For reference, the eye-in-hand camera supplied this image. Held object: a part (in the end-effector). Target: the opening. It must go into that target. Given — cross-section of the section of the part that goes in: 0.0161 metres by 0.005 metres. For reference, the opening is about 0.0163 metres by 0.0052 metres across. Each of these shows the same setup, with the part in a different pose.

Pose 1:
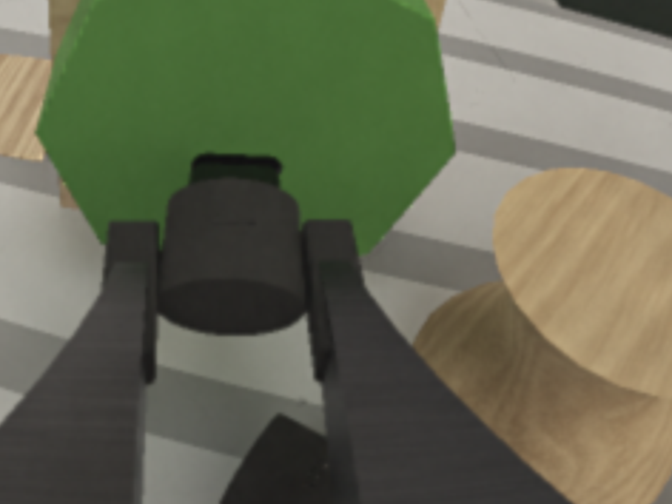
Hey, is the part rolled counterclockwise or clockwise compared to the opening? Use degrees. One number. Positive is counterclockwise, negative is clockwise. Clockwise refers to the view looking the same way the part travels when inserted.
+3.3

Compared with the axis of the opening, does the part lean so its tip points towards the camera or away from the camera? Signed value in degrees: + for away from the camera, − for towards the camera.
+0.8

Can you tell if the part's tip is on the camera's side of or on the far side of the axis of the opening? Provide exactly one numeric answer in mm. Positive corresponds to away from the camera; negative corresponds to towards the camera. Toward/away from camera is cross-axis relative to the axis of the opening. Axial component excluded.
-5.0

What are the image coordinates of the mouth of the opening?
(236, 167)

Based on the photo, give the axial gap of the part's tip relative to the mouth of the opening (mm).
8.0 mm

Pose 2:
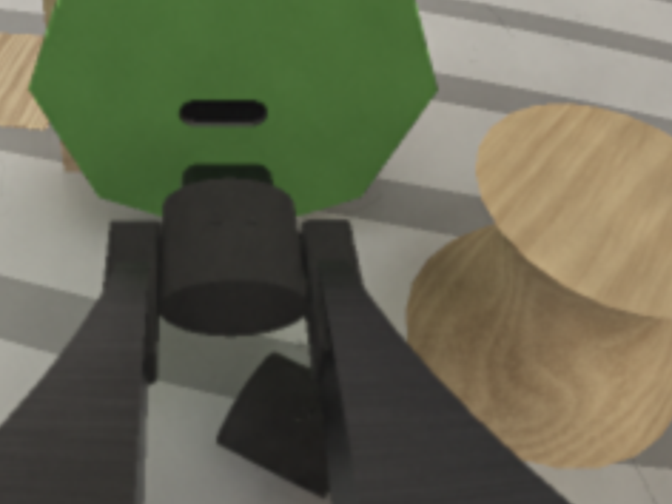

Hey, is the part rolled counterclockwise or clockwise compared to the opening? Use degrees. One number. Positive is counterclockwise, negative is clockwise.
0.0

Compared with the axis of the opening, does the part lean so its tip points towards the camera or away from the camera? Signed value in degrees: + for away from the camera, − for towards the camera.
0.0

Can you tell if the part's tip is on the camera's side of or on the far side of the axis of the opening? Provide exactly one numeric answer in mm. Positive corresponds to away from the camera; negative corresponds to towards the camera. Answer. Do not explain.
0.0

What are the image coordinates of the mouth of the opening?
(223, 113)

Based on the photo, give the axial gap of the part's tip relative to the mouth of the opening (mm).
18.3 mm

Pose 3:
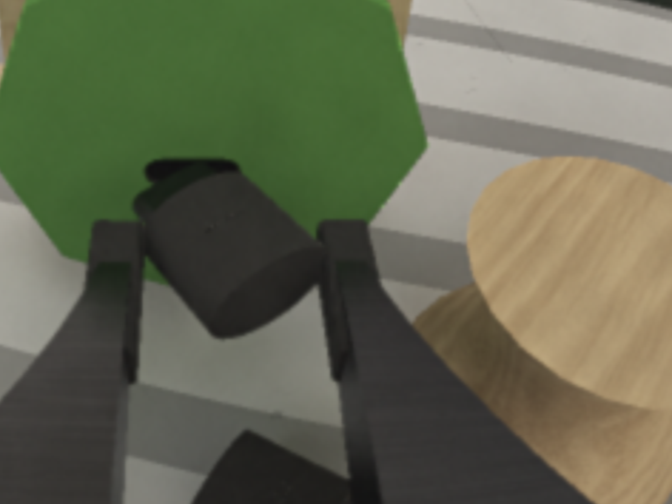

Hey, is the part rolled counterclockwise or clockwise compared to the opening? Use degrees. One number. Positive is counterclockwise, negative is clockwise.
+10.0

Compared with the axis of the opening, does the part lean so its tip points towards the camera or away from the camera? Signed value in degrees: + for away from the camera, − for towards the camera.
+5.2

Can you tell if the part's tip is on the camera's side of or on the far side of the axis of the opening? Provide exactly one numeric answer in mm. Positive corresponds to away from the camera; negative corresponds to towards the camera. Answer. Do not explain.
-0.1

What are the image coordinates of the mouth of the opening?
(192, 172)

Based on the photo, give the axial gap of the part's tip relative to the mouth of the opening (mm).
4.1 mm

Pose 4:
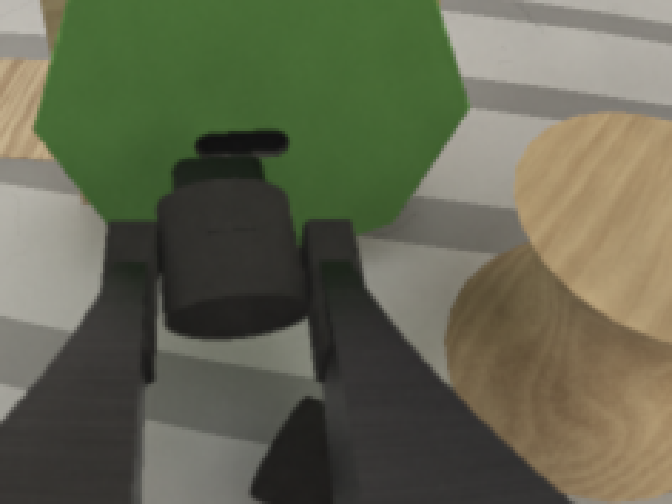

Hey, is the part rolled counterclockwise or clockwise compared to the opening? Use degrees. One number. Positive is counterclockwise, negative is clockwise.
-3.1

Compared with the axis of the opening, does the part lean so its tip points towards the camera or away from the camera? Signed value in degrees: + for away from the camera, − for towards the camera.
-8.7

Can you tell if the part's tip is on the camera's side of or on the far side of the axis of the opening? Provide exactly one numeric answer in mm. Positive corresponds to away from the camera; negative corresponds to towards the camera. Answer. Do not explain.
-1.5

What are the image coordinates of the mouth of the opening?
(242, 145)

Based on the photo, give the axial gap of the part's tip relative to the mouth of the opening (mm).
7.2 mm

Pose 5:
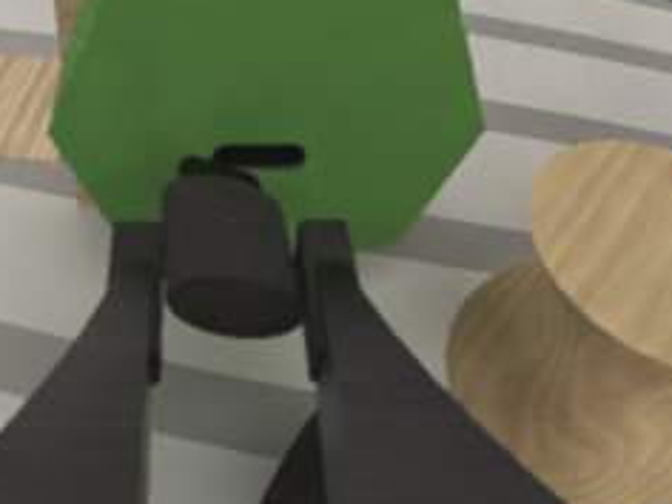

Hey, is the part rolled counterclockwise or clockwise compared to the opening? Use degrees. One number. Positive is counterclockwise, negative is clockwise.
-25.2

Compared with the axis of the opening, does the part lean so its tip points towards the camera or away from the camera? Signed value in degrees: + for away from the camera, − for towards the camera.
-0.3

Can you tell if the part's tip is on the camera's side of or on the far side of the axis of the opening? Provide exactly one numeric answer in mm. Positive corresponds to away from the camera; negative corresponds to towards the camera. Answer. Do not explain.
-0.9

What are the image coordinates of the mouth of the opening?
(259, 157)

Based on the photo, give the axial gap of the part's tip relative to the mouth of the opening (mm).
4.5 mm

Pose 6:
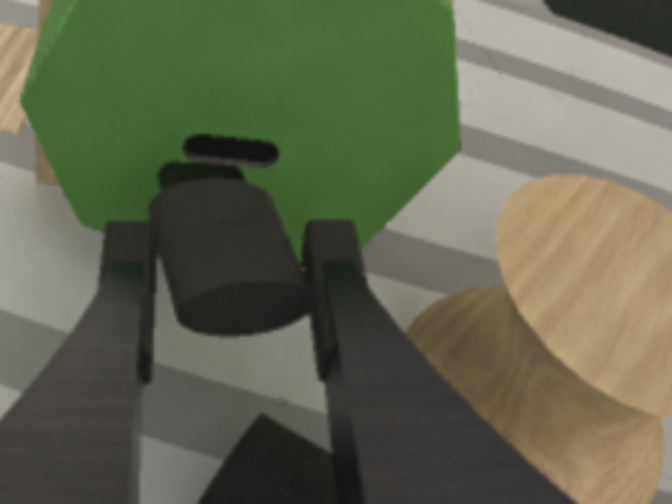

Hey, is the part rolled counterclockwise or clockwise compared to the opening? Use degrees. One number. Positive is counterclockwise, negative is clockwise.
-7.9

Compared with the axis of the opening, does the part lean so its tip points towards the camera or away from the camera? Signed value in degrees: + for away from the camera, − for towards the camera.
-2.3

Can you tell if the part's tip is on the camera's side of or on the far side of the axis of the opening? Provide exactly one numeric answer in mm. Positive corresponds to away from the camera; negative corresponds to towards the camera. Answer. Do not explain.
+1.4

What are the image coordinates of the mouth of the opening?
(231, 151)

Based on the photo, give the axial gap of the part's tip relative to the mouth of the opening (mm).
4.0 mm
